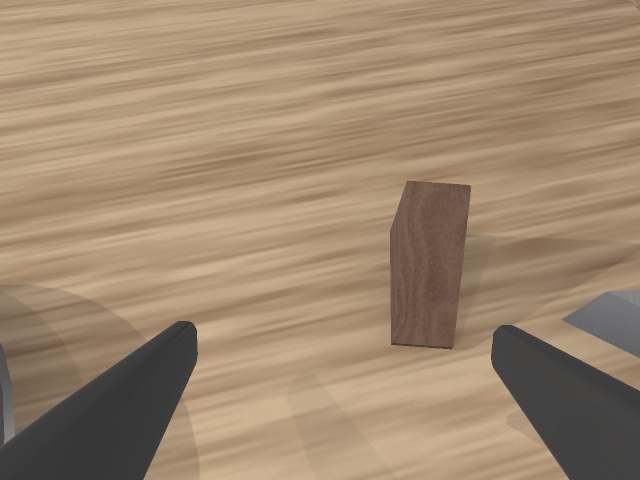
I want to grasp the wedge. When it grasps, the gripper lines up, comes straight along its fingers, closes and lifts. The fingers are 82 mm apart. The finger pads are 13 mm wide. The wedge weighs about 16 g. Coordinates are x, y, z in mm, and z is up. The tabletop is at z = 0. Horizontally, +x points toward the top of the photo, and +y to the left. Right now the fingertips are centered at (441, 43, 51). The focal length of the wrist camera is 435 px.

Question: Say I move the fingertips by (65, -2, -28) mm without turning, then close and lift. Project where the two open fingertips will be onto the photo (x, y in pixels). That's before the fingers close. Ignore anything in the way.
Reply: (238, 202) and (439, 206)

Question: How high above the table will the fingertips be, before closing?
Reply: 23 mm

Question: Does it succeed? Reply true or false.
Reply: false
